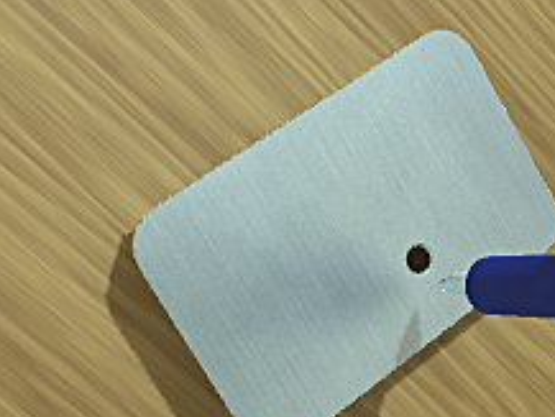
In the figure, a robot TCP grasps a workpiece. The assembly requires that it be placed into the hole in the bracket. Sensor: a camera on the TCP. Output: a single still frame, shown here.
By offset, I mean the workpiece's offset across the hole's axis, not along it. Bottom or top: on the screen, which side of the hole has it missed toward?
bottom
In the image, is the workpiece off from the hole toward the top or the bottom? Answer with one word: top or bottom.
bottom
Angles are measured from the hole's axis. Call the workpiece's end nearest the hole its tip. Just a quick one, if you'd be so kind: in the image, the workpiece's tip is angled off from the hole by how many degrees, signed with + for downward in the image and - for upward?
-2°
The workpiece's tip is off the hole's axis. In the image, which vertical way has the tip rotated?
Up
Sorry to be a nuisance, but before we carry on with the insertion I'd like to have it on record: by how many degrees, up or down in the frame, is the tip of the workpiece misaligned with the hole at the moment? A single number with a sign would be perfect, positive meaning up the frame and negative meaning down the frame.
+2°
